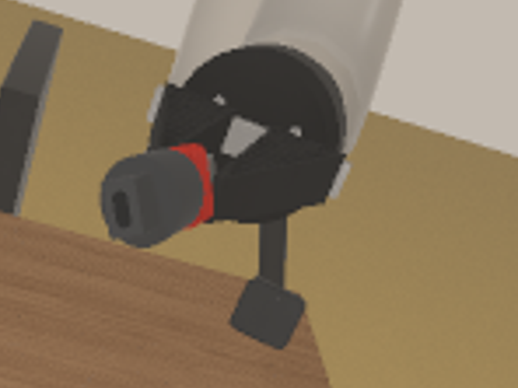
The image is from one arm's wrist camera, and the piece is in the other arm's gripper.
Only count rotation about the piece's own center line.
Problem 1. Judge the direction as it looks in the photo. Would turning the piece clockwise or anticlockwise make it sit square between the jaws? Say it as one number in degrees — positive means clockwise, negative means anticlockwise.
31
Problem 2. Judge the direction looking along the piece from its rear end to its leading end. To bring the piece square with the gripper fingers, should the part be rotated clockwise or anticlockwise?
Anticlockwise
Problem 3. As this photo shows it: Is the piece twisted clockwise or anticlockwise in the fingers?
Anticlockwise
